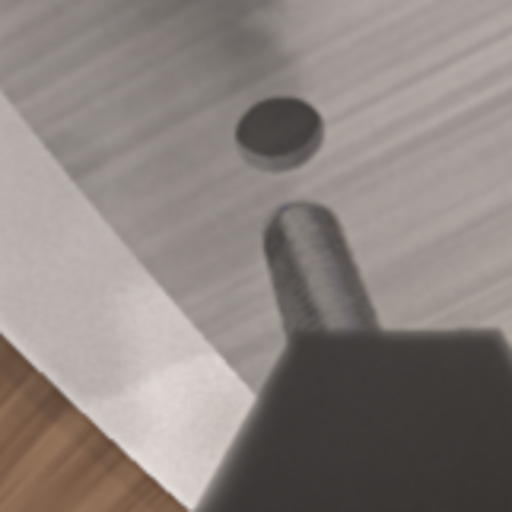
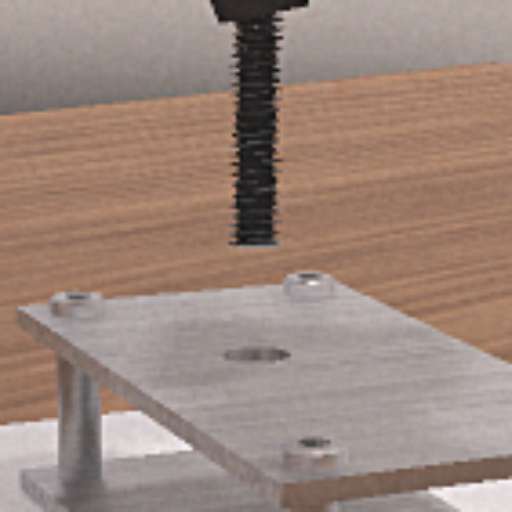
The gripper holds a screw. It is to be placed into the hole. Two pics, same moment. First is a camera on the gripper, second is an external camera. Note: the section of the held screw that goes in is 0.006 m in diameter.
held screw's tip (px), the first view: (301, 233)
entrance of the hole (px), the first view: (279, 135)
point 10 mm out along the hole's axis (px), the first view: (298, 209)
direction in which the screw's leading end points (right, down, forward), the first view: [-0.27, -0.43, 0.86]
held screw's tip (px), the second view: (254, 247)
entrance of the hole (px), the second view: (256, 355)
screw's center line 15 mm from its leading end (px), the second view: (256, 109)
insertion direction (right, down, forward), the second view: [-0.03, 0.98, 0.20]
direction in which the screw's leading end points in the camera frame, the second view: [-0.02, 1.00, 0.05]
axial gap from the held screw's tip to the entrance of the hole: 12.2 mm
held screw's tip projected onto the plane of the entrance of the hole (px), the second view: (254, 355)
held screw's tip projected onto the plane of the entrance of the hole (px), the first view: (278, 139)
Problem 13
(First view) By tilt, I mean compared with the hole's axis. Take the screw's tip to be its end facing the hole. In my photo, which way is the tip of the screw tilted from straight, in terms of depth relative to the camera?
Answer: Away from the camera
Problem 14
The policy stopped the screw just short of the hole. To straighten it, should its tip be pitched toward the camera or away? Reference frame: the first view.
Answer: Its tip should be pitched toward the camera.
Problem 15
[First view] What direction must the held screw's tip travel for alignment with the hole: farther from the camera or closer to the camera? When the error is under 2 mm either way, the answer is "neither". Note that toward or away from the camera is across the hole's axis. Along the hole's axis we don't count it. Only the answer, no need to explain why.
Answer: neither
